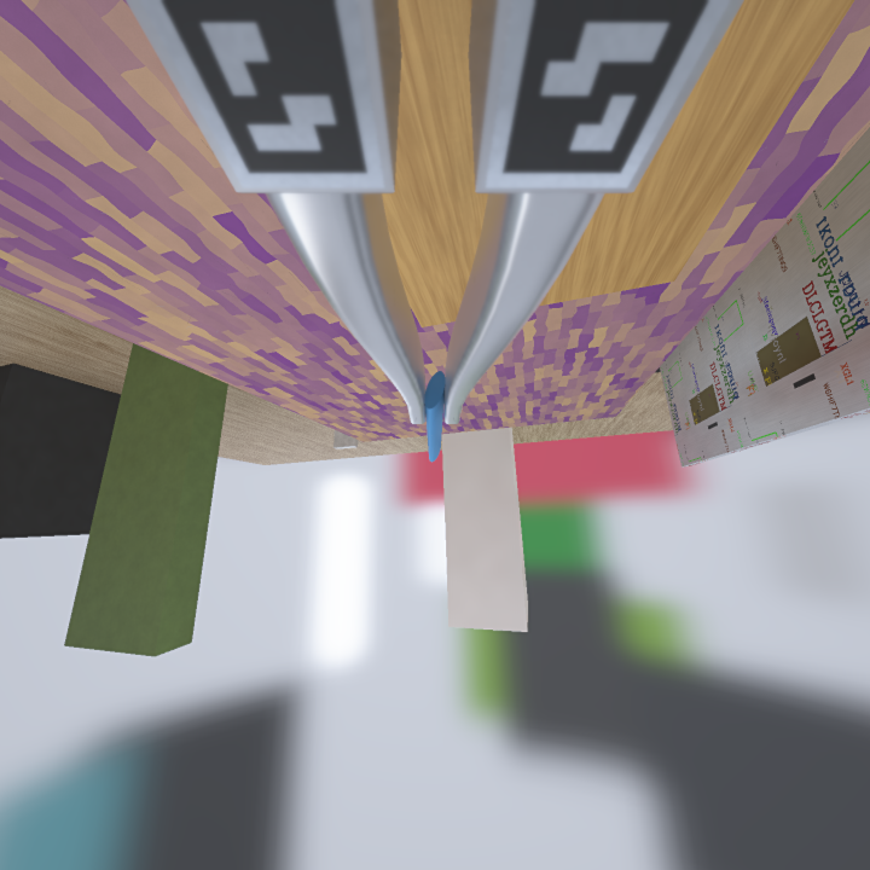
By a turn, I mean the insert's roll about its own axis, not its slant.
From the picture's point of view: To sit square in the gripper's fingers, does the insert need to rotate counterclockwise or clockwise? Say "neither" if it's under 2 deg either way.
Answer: Counterclockwise
